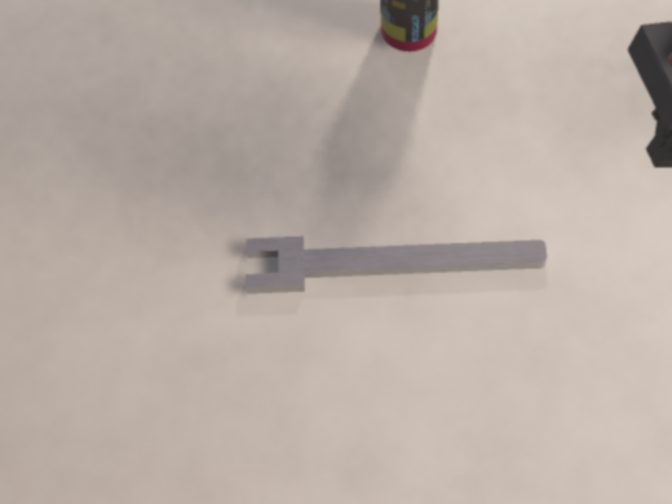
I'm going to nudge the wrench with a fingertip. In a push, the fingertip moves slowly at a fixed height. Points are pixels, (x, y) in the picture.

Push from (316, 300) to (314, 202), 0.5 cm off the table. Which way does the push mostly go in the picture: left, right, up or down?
up

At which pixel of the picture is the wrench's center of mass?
(382, 260)

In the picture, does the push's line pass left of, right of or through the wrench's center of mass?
Left of it

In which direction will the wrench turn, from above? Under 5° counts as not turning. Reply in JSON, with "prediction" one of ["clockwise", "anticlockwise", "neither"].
{"prediction": "clockwise"}
